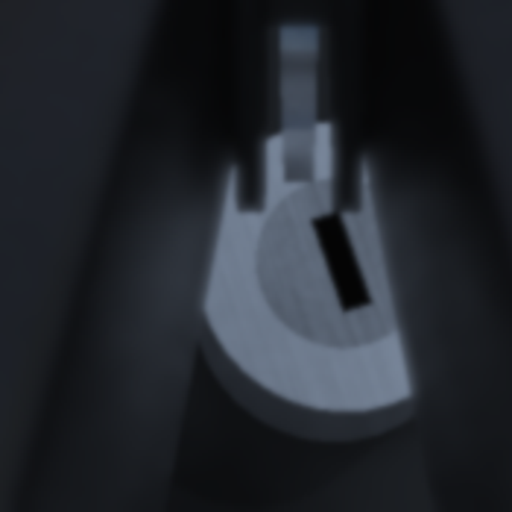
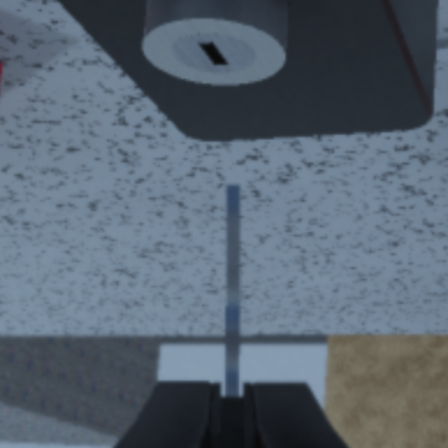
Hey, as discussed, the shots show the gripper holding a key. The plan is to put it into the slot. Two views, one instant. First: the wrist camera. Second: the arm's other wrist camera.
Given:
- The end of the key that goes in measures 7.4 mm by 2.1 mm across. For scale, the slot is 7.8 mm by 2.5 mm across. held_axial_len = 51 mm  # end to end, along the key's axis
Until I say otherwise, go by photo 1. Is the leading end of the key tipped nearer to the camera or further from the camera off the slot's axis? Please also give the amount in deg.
nearer, 3 degrees
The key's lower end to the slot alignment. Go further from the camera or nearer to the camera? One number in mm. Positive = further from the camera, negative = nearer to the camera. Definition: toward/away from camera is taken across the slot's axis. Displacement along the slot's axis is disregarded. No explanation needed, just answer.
1.8
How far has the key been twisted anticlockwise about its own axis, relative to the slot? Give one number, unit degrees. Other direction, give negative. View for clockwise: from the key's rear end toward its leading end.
-19
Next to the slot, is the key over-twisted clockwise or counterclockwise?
clockwise
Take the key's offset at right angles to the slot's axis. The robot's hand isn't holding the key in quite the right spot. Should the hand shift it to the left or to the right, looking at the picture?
It should shift it to the right.
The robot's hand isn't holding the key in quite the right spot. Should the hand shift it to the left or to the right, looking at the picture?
It should shift it to the right.
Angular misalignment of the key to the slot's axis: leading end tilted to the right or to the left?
right
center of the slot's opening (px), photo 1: [341, 261]
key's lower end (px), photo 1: [298, 166]
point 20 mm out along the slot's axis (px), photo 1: [367, 169]
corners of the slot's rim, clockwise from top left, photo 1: [309, 219], [339, 210], [373, 303], [342, 313]
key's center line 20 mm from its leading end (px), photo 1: [298, 23]
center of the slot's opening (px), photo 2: [213, 53]
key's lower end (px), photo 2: [233, 186]
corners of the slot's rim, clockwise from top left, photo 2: [197, 43], [212, 41], [229, 64], [214, 65]
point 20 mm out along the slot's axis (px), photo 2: [202, 173]
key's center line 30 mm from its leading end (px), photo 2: [232, 381]
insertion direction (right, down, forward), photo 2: [0.09, -0.97, 0.22]
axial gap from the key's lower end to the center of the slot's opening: 22.0 mm
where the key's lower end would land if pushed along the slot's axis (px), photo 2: [244, 54]
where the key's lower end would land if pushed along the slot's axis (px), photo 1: [278, 268]
